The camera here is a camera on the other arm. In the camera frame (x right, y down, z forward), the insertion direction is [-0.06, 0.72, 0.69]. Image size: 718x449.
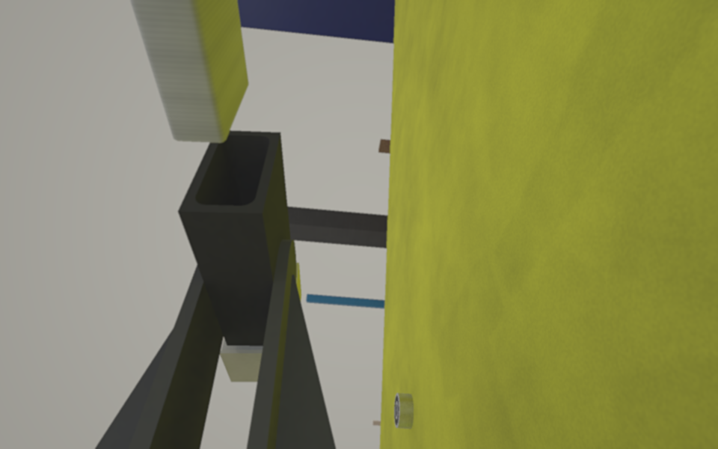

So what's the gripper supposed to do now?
Move the held block 1.3 mm to the right and 3.8 mm further from the camera. Then guide it straight in.
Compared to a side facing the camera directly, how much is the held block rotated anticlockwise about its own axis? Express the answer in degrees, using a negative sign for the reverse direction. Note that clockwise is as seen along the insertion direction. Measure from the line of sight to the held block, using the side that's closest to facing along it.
-19
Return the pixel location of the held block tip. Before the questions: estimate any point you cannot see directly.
[215, 109]
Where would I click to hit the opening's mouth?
[236, 166]
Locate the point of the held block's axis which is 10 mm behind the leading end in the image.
[200, 36]
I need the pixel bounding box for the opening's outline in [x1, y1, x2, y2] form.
[191, 134, 271, 206]
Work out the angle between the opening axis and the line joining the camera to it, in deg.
55
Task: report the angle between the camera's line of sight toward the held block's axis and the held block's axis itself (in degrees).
63
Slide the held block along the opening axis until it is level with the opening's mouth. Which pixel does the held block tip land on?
[231, 180]
